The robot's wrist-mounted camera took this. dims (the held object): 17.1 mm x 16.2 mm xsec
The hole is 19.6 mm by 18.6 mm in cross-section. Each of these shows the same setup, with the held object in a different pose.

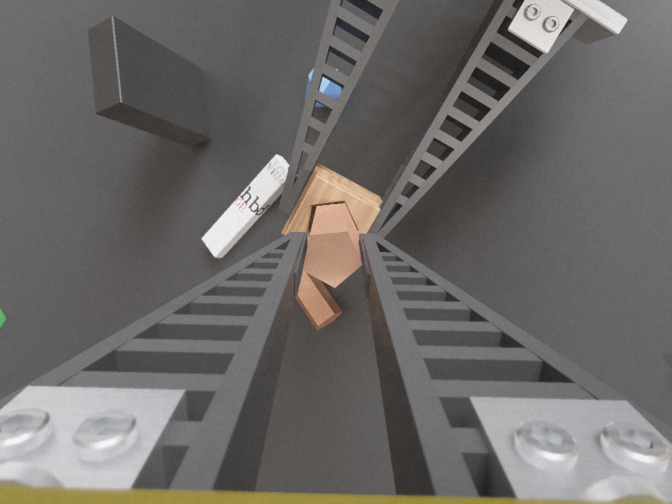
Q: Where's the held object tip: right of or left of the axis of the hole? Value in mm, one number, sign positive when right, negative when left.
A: 0.9
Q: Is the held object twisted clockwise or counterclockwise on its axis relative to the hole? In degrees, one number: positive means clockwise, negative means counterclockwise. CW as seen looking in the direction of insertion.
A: 2

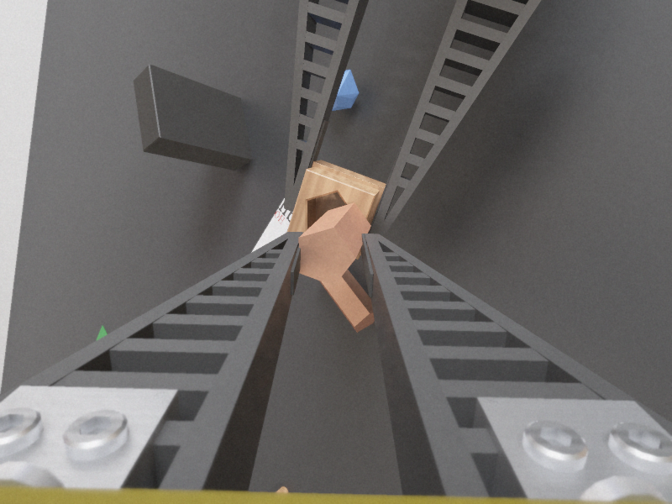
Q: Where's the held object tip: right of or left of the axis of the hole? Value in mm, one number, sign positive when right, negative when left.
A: 7.5
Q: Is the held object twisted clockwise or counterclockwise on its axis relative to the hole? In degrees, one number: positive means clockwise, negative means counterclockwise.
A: -1

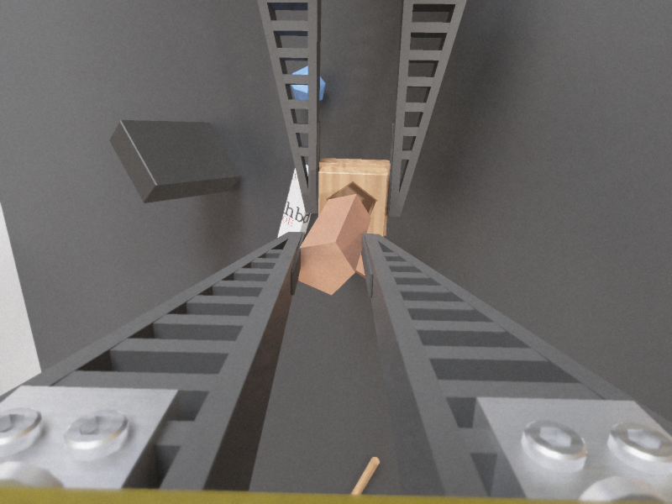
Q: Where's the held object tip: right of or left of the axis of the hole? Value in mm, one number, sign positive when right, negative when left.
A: -1.0
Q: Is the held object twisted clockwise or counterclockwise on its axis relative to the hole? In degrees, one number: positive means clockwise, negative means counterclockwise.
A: 21

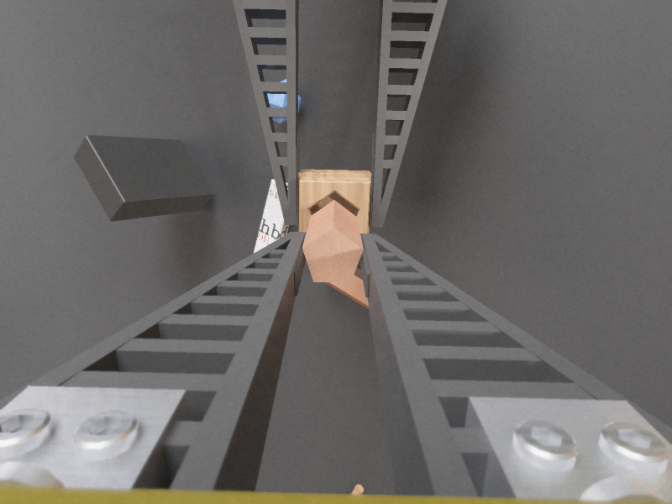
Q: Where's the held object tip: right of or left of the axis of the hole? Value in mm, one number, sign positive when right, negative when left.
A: 0.0
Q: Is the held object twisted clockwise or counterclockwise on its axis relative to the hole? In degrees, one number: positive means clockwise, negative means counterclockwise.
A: 0

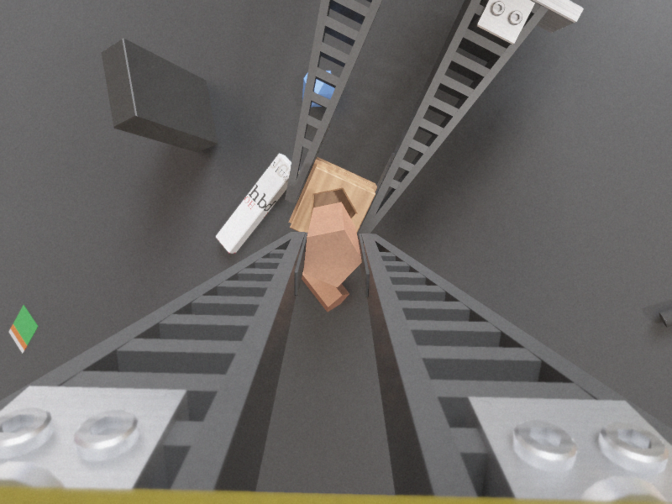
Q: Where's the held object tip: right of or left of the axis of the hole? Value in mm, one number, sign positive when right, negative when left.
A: -0.1
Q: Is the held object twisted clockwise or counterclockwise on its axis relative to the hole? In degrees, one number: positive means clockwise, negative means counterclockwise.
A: 0

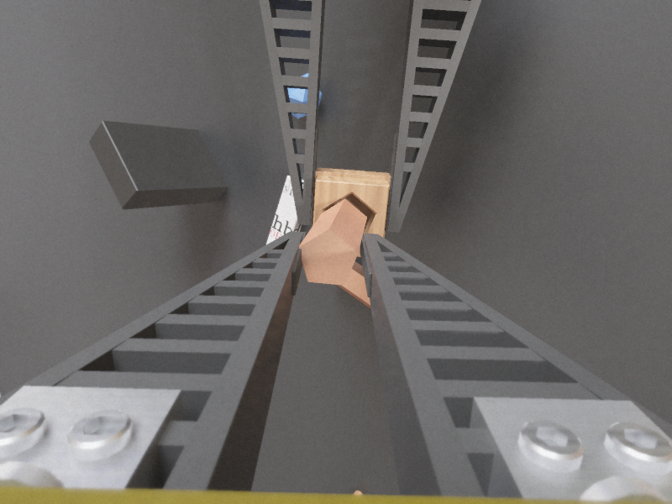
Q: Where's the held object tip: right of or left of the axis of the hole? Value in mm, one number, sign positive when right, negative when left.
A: -2.0
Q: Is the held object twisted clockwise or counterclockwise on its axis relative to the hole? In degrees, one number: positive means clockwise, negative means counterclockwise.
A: -1

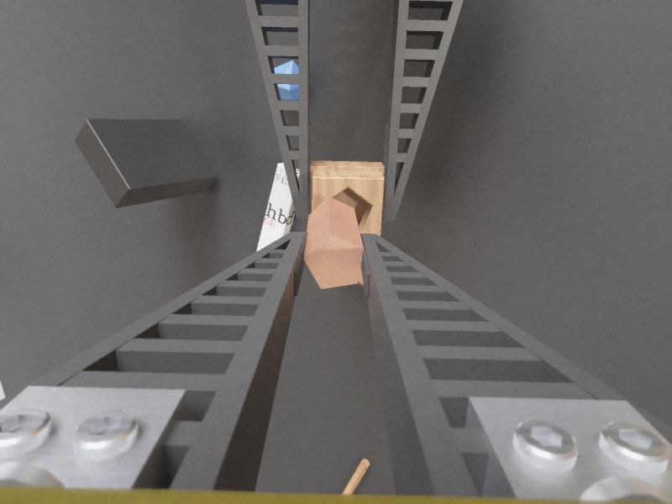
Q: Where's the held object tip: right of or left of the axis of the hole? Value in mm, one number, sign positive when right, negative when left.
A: -5.7
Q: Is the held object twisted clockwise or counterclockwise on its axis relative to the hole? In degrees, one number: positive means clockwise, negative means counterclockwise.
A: -10

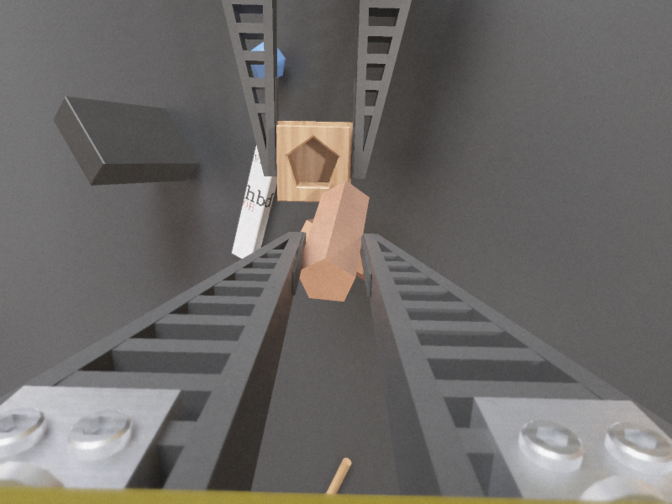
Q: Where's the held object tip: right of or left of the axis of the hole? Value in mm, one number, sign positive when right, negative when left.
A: 12.4
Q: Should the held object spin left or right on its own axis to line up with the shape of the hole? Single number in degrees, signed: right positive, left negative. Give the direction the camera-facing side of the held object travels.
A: 0
